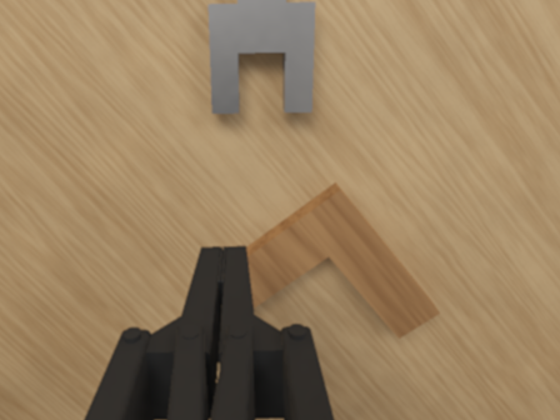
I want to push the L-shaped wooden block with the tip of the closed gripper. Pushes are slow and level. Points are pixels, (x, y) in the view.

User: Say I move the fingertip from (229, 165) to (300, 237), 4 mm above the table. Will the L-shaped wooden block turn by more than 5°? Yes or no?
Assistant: No
